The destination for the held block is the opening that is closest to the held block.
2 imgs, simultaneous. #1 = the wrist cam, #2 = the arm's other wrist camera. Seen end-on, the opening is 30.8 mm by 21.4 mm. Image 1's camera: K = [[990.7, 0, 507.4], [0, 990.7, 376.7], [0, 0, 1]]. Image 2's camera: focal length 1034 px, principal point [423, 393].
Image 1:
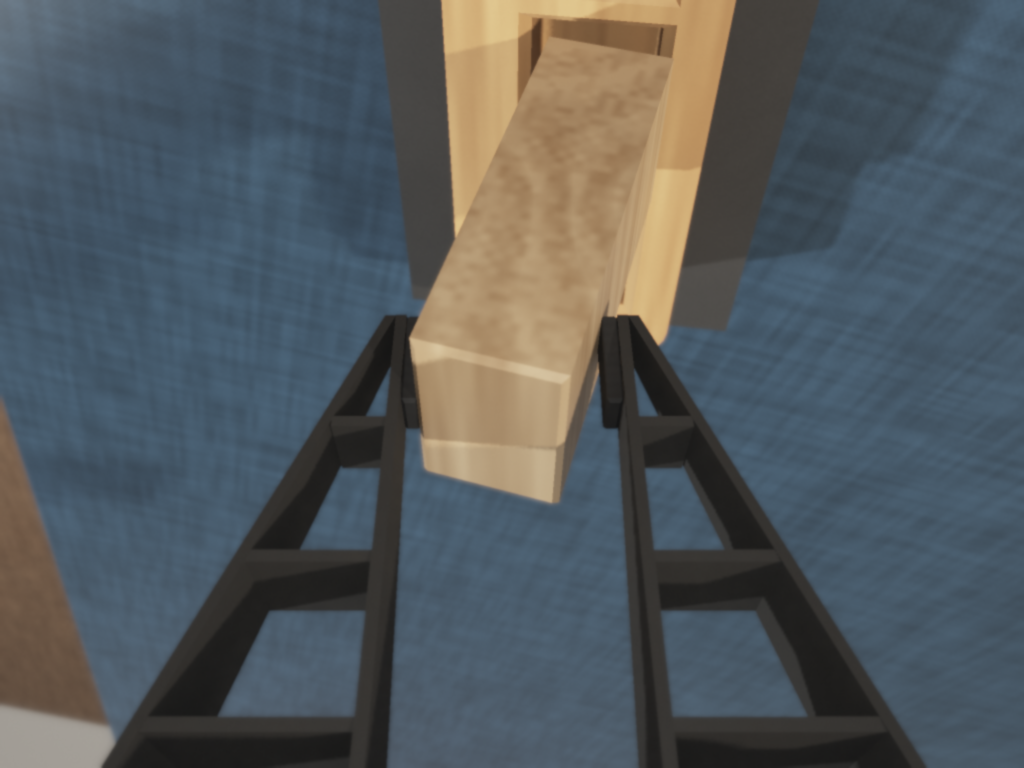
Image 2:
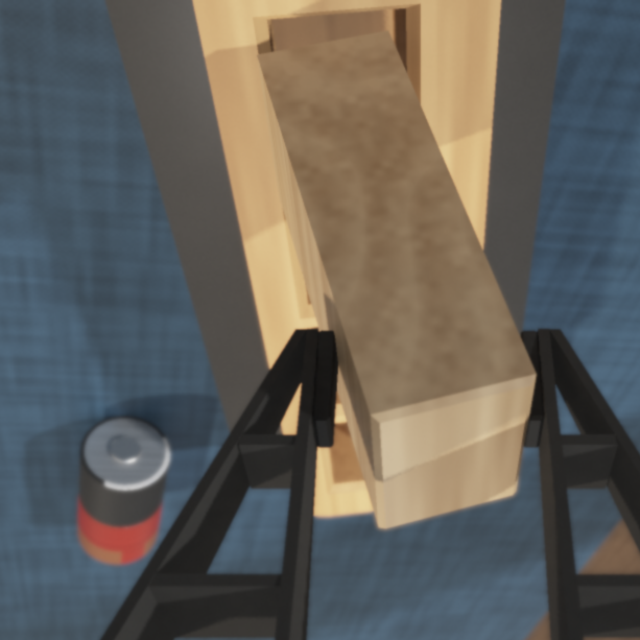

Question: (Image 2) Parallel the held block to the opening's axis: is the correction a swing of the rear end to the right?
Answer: No
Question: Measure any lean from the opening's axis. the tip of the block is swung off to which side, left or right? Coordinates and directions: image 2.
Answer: left
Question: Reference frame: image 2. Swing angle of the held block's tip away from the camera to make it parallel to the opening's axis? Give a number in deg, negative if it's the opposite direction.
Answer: 1
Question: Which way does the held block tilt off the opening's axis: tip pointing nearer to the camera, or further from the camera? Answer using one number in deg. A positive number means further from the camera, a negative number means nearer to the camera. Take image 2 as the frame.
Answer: -1
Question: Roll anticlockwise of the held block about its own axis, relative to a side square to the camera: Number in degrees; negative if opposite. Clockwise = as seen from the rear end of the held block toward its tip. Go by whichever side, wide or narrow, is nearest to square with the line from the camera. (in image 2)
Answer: -11
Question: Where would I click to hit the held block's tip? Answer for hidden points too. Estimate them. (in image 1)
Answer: [604, 120]
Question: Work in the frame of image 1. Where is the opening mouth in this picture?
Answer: [590, 107]
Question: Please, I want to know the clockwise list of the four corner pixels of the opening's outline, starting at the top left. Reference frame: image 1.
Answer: [530, 24], [663, 35], [642, 179], [527, 169]
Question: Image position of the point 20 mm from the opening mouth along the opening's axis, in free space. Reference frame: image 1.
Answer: [579, 186]
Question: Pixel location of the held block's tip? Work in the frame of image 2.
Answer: [329, 115]
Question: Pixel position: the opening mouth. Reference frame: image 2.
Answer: [344, 102]
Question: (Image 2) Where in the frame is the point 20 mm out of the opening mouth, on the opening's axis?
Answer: [355, 188]
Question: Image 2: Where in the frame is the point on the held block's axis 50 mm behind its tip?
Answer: [414, 355]
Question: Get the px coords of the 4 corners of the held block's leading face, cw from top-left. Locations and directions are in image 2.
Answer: [262, 54], [381, 32], [386, 166], [282, 187]
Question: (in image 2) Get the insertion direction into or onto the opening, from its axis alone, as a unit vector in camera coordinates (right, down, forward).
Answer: [-0.13, -0.82, 0.56]
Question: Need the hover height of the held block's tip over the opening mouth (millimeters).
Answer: 2.9 mm
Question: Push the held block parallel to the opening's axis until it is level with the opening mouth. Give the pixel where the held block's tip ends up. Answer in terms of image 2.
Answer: [327, 103]
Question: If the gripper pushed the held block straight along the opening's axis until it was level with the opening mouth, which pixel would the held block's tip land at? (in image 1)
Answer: [605, 109]
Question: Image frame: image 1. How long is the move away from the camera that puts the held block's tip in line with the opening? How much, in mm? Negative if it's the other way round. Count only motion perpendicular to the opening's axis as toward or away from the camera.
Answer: 0.0
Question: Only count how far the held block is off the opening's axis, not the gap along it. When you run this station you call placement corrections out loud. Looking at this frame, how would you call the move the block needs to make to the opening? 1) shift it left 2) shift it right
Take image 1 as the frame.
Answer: 1
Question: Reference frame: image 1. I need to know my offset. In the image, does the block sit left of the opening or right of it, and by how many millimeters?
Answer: Right of it, 2.7 mm
